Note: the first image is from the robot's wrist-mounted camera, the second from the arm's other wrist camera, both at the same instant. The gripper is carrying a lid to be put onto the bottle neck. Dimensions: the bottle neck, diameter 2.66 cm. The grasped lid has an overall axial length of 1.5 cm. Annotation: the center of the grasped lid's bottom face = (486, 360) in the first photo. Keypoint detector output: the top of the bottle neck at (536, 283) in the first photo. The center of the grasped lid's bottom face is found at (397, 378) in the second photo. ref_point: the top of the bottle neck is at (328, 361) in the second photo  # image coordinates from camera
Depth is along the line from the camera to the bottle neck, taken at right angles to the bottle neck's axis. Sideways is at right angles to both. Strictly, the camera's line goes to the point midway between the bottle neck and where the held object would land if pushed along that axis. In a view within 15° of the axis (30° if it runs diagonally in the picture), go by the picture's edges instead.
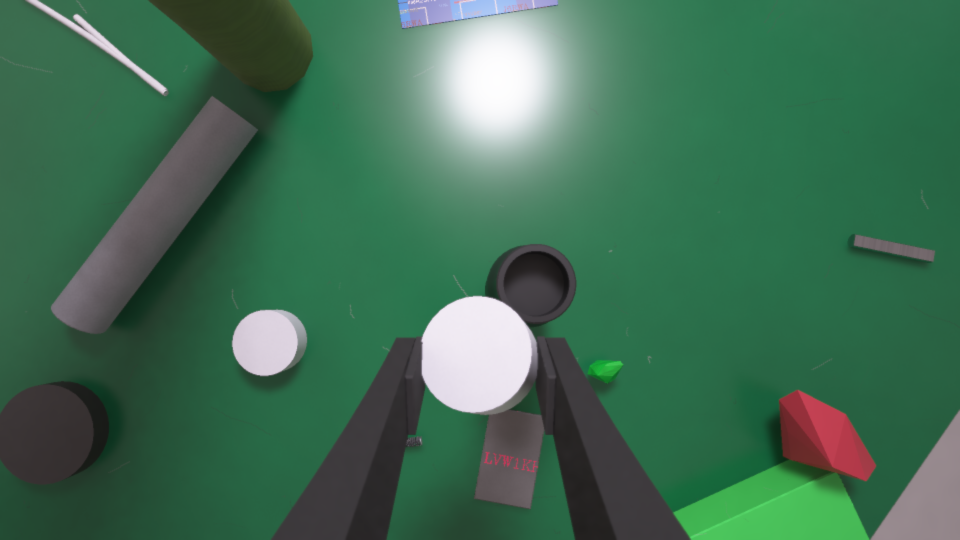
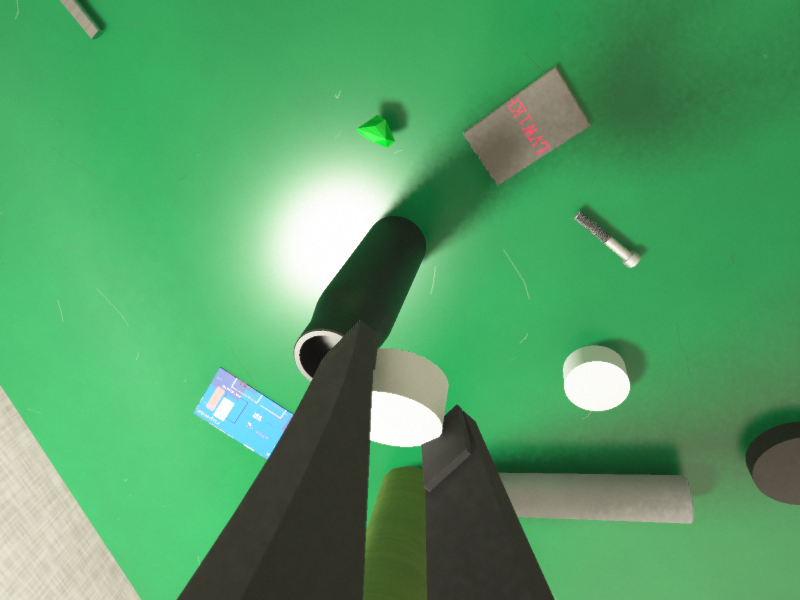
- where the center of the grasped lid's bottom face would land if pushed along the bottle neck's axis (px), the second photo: (406, 356)
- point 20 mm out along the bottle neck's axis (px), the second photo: (307, 396)
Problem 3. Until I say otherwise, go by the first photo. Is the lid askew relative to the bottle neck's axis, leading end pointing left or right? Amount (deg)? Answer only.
right, 14°
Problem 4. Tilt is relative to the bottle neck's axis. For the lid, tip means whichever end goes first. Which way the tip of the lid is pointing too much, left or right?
It points too much to the right.
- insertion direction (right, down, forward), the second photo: [0.22, -0.47, 0.85]
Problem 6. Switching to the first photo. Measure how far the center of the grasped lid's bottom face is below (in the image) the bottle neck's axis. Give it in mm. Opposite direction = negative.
23.8
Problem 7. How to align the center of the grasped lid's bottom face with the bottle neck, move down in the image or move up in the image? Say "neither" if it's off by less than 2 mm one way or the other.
up
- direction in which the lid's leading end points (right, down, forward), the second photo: [0.18, -0.74, 0.64]
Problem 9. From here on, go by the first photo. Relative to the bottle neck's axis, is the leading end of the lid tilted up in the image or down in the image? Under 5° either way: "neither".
down
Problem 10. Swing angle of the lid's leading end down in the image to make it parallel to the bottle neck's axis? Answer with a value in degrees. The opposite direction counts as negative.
-14
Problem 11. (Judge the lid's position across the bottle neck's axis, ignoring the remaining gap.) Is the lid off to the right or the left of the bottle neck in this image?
The left
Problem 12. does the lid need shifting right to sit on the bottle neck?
yes
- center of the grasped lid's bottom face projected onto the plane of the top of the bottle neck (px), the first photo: (486, 355)
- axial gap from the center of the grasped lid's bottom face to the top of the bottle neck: 12.4 mm
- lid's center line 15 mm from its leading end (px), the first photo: (474, 352)
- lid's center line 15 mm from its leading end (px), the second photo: (388, 420)
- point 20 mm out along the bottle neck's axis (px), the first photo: (543, 281)
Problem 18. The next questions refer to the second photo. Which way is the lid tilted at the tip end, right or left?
Left
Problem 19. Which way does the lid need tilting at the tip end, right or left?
Right
